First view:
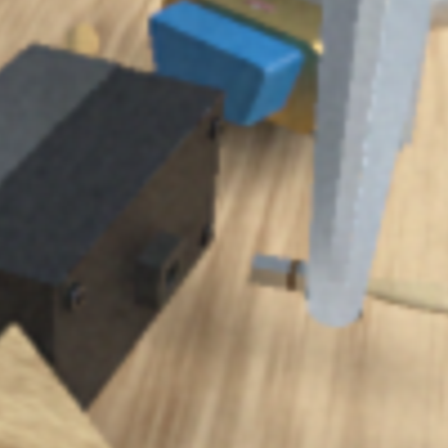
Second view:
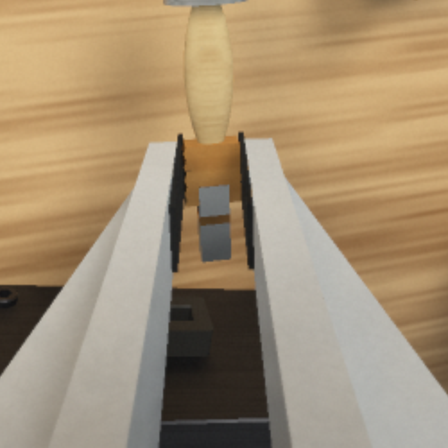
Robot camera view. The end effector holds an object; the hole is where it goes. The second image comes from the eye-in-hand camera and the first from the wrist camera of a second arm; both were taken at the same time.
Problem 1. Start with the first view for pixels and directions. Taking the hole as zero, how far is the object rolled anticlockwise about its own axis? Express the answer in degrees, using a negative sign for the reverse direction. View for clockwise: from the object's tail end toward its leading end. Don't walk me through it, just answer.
-3
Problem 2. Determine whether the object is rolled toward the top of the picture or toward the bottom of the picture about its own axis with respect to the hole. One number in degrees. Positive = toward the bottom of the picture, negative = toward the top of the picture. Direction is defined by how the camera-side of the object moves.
-3
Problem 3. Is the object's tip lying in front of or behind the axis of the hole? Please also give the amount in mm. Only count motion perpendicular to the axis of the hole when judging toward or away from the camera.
In front, 7.0 mm
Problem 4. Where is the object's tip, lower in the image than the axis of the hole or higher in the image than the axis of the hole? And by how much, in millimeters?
Higher, 4.9 mm
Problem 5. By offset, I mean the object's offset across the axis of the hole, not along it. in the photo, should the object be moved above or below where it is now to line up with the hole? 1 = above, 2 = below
2
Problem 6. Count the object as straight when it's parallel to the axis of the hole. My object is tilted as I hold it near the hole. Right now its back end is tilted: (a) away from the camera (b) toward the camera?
a
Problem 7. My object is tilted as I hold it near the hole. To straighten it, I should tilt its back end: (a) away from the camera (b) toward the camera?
b
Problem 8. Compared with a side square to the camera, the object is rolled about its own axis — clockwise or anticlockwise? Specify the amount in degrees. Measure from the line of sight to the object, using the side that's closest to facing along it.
Can't tell exactly from this view: probably between 17° anticlockwise and 92° anticlockwise. A closer look or another angle would help.
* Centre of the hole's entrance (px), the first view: (172,274)
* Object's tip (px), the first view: (251,268)
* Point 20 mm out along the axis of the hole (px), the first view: (277,304)
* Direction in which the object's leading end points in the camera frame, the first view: [-0.96, -0.15, 0.23]
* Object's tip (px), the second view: (215,255)
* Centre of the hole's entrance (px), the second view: (177,312)
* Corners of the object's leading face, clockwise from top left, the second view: (199,251), (227,248), (231,259), (201,262)
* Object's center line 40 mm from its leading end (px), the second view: (206,13)
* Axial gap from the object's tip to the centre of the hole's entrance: 15.5 mm
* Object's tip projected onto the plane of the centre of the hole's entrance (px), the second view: (201,342)
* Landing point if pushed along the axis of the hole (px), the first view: (168,244)
